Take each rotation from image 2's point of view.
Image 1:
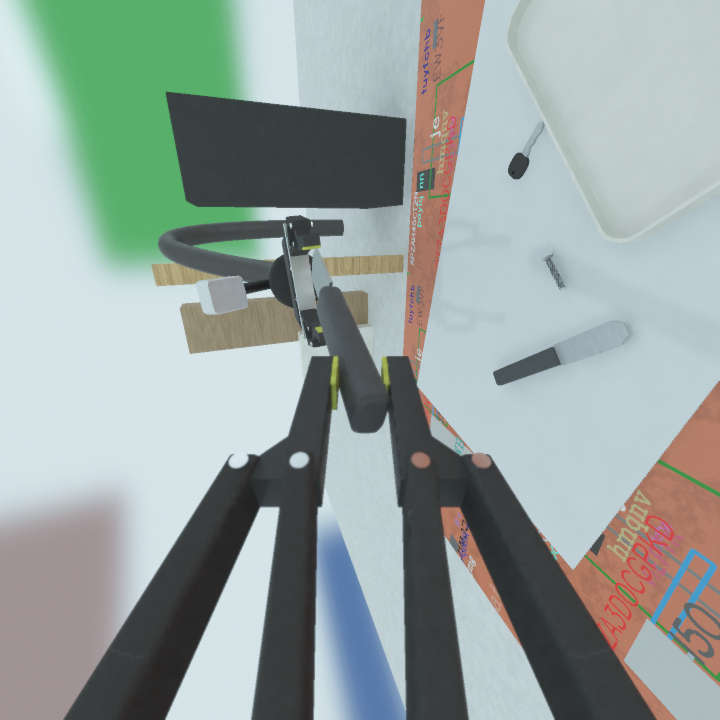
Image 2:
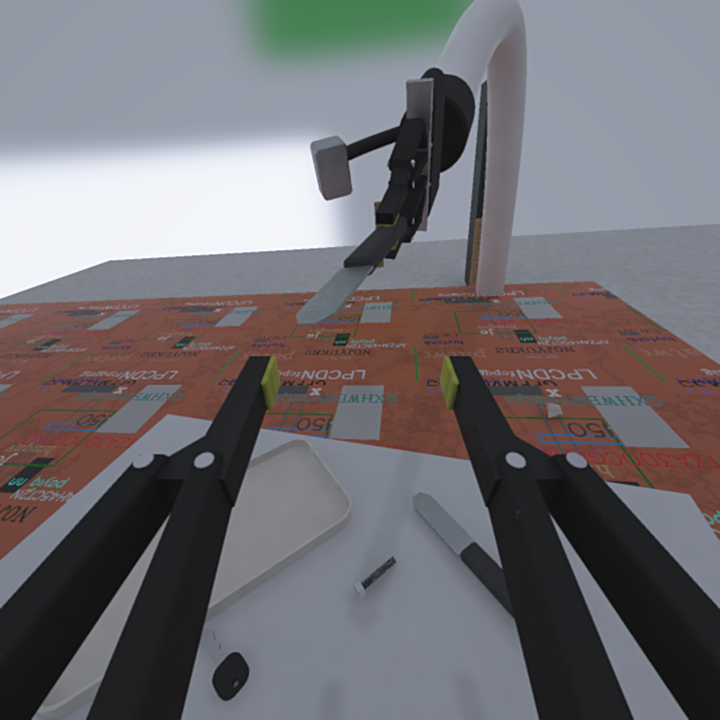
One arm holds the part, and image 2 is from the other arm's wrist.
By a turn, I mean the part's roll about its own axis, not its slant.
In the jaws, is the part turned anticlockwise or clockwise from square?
anticlockwise

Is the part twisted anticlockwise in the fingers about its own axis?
yes
